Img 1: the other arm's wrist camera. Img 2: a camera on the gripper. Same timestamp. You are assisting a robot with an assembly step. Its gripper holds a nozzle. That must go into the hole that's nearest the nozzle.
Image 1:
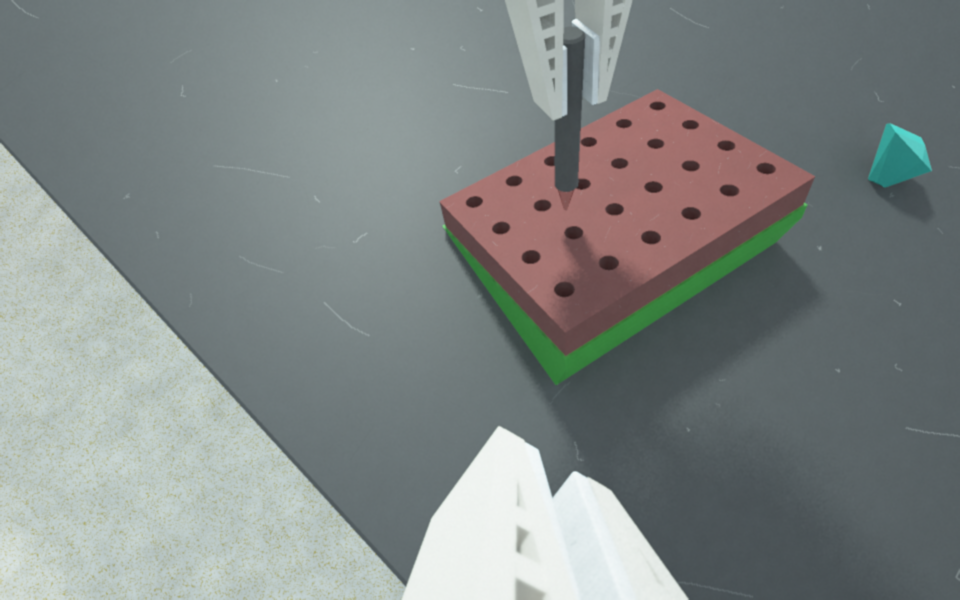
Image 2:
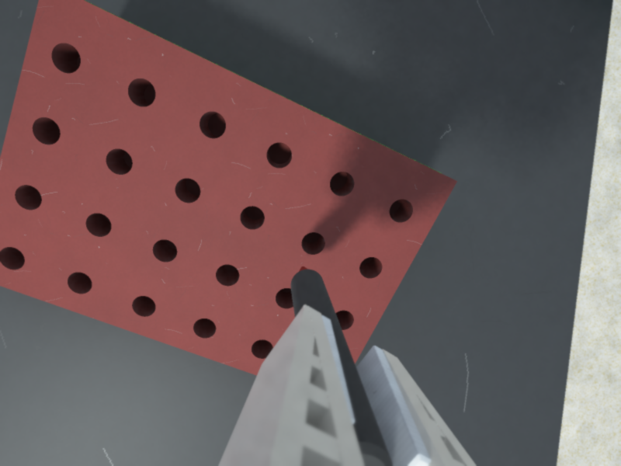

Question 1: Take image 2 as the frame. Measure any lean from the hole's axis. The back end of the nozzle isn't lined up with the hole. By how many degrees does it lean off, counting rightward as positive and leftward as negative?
+2°
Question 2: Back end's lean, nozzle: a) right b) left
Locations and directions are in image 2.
a
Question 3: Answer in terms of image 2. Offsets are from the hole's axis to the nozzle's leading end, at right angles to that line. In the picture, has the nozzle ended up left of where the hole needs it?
Yes
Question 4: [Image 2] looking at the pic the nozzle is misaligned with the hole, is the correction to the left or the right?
to the right
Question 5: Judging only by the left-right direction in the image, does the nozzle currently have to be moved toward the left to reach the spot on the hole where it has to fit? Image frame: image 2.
No
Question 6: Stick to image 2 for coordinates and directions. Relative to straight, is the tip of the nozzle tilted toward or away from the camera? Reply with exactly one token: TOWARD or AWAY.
AWAY
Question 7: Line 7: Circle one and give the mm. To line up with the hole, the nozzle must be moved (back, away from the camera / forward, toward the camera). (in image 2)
Forward, toward the camera, 5.8 mm
